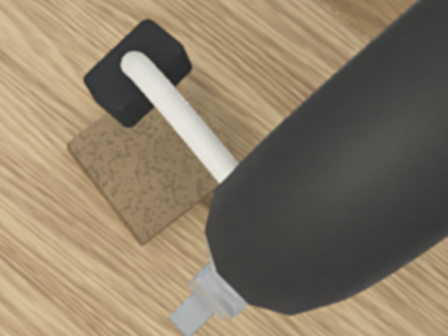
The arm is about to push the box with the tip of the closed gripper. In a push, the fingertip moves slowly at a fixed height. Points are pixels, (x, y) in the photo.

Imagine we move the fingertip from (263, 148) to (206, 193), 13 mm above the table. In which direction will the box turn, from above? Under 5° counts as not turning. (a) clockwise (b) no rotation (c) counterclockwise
a
